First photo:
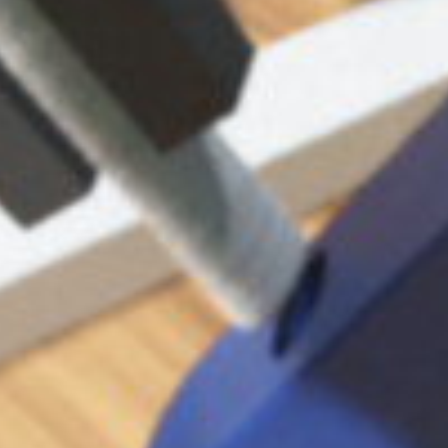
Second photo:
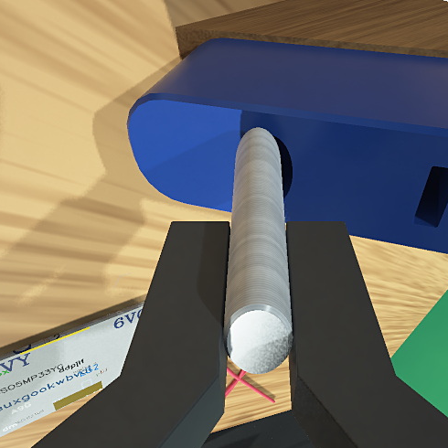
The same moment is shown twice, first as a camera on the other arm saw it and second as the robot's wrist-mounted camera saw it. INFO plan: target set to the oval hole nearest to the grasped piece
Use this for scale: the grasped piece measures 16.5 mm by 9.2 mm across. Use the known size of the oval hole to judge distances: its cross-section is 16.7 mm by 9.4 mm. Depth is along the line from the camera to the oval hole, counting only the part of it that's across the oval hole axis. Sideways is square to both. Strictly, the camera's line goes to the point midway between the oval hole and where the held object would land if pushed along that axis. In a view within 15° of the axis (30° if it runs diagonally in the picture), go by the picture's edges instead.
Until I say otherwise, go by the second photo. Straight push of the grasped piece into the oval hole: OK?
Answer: Not yet. Swing the grasped piece's tail end 16 deg to the left and 8 deg away from the viewer, pivoting on its tip. Shift the grasped piece 3.1 mm to the right and 2.1 mm away from the viewer. Then slide it straight in.

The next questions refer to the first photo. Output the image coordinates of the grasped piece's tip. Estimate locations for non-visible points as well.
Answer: (272, 281)

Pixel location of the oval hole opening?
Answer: (299, 304)

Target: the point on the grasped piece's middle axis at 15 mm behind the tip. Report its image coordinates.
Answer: (184, 177)

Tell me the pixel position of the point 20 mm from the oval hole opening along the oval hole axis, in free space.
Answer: (141, 197)

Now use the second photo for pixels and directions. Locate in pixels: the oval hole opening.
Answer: (271, 171)

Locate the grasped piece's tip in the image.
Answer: (258, 164)

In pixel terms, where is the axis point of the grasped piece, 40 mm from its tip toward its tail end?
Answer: (258, 327)

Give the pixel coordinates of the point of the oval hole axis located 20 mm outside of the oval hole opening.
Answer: (239, 232)

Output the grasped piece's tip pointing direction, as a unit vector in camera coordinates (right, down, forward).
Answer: [0.00, -0.74, 0.67]

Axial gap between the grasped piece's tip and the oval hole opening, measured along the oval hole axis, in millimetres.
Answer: 2.9 mm

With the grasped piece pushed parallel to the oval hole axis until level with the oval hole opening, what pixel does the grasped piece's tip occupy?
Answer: (262, 156)

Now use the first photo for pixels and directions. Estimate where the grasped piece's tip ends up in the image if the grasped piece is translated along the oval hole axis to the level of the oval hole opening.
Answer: (293, 295)

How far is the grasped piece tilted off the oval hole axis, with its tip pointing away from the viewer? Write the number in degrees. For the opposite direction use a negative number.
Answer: +11

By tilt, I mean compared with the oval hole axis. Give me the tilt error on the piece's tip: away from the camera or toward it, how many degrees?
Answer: Away from the camera, 11°

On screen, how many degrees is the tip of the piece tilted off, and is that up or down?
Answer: 14°, down
